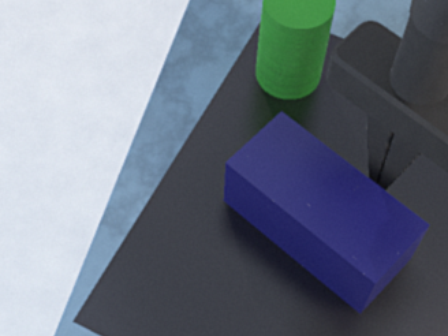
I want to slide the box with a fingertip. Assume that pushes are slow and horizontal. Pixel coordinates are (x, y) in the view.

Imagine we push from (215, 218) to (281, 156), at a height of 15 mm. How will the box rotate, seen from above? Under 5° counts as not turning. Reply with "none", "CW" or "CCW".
CW
